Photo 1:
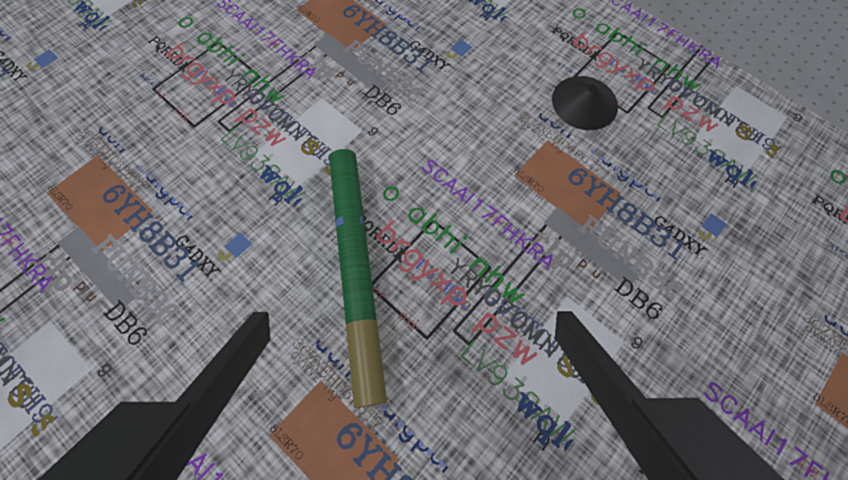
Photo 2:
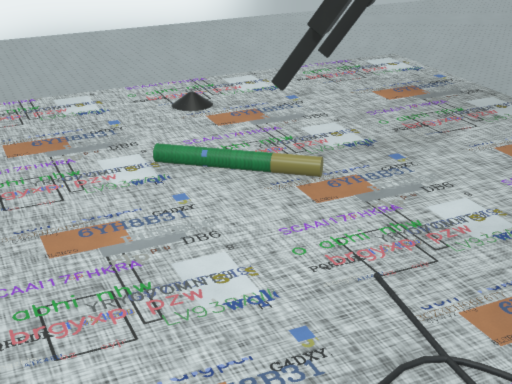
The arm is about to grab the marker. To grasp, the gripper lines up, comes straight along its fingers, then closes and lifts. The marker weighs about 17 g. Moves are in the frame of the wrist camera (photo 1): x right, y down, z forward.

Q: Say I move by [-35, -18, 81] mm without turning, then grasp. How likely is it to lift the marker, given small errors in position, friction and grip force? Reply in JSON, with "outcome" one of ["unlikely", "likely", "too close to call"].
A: {"outcome": "likely"}

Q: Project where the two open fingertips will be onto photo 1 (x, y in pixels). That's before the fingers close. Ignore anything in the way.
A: [256, 263] and [445, 263]
